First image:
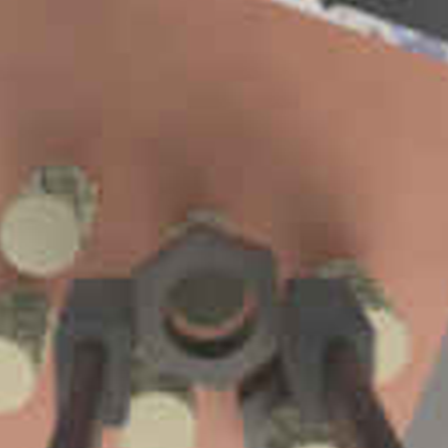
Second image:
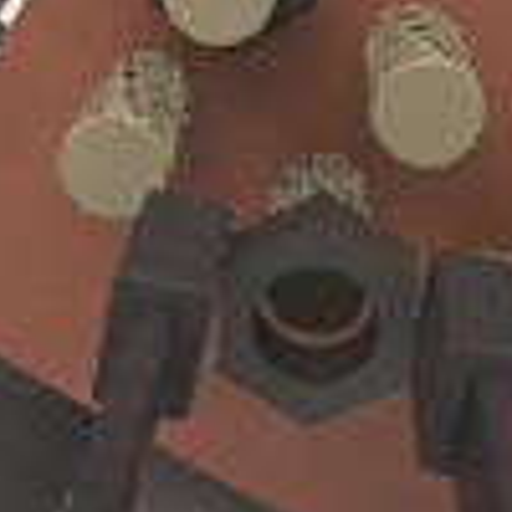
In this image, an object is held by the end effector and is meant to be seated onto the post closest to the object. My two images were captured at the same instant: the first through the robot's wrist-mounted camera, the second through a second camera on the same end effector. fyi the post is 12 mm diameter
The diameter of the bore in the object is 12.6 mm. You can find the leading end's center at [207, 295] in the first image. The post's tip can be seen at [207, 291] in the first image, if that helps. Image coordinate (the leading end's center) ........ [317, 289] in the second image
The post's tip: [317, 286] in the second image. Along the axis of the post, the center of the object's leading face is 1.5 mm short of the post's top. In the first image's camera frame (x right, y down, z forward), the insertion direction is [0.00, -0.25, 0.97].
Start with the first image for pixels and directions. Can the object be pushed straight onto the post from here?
Yes. It's lined up and straight, so push it straight on.
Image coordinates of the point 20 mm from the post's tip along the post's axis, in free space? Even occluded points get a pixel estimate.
[211, 330]
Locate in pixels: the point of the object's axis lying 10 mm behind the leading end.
[209, 313]
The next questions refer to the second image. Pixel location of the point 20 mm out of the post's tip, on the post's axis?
[313, 362]
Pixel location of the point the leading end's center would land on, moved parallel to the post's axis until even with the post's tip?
[318, 284]
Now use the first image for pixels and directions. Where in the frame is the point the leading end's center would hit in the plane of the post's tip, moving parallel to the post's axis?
[207, 292]
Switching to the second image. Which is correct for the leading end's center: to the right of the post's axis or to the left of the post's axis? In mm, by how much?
0 mm
